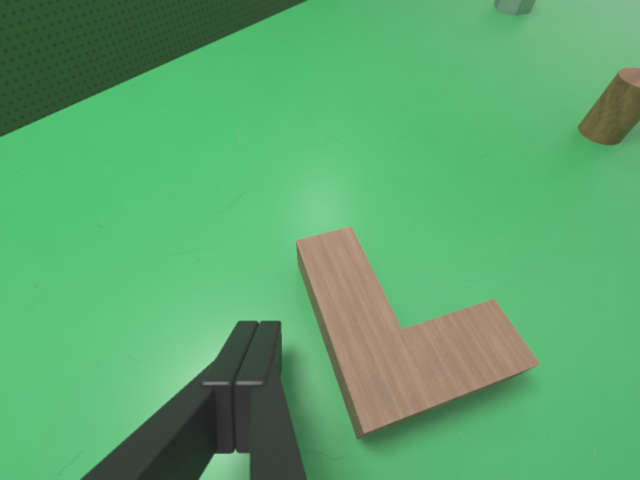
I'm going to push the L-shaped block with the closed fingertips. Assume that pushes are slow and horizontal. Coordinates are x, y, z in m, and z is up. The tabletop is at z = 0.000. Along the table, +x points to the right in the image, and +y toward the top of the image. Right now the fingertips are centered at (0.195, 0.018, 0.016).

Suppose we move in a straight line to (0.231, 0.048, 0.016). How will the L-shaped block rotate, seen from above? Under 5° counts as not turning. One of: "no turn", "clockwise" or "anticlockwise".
clockwise
